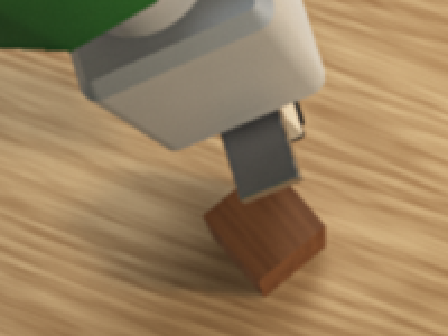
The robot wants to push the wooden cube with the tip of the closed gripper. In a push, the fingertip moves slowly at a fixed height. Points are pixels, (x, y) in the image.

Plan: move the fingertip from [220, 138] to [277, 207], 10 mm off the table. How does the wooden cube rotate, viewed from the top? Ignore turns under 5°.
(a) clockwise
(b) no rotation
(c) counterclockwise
a
